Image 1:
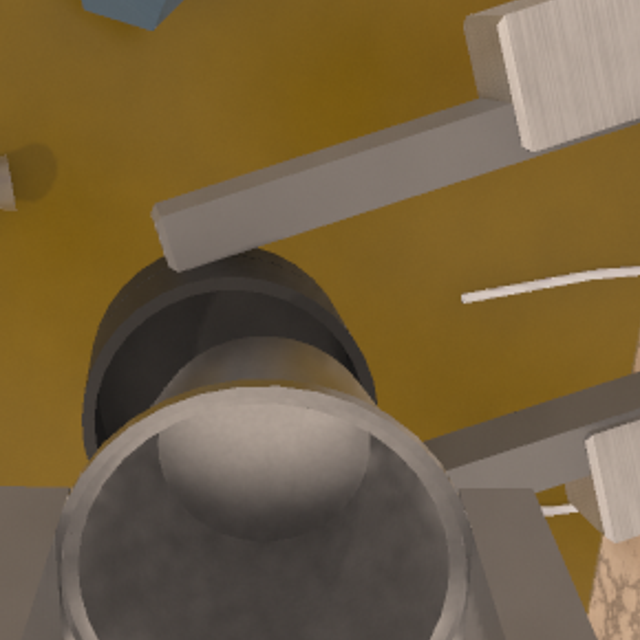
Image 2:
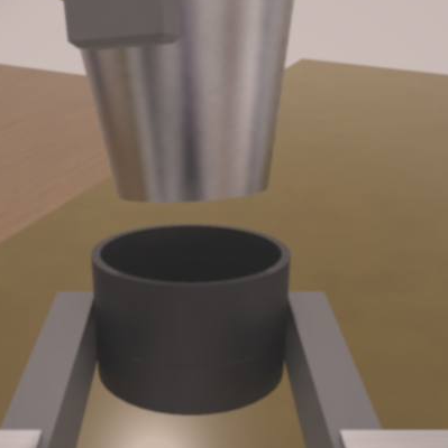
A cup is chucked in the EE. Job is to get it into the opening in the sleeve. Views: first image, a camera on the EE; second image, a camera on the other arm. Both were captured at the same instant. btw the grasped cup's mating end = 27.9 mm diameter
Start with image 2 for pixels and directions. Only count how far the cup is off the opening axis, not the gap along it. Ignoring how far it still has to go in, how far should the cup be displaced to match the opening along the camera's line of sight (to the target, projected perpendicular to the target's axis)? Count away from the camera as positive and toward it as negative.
+3.6 mm
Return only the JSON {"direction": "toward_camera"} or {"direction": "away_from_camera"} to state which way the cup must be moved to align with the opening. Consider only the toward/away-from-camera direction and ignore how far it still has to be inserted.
{"direction": "away_from_camera"}
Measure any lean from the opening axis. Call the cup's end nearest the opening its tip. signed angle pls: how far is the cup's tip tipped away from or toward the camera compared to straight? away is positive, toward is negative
-6°
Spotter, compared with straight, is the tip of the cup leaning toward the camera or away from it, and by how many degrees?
Toward the camera, 6°
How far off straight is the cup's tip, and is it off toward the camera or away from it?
6°, toward the camera
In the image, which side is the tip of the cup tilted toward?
Right
